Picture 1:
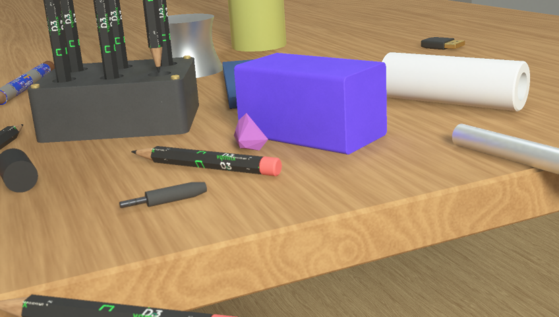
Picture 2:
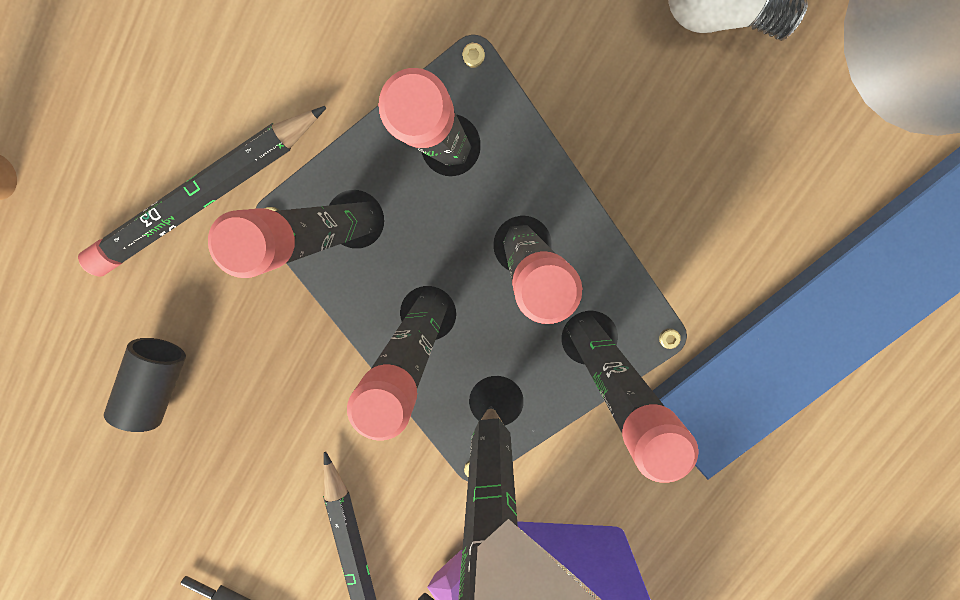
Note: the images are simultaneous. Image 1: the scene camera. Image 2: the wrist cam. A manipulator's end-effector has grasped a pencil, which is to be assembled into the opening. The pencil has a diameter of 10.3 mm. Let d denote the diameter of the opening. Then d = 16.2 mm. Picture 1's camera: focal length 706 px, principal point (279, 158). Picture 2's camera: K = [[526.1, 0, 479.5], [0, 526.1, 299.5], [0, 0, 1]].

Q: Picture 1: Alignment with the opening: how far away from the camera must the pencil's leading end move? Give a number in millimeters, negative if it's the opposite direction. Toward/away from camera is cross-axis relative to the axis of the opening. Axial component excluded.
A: 2
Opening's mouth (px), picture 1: (159, 73)
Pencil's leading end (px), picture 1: (158, 72)
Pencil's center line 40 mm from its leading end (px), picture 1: (151, 13)
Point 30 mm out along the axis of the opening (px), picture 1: (154, 30)
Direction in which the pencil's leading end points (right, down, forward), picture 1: [0.06, 0.94, 0.33]
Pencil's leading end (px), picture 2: (490, 407)
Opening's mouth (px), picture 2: (496, 401)
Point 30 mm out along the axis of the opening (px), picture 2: (497, 450)
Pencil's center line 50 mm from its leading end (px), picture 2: (490, 508)
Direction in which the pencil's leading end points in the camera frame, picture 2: [0.02, -0.21, 0.98]
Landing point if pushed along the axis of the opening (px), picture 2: (490, 405)
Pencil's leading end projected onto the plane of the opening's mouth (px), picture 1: (159, 74)
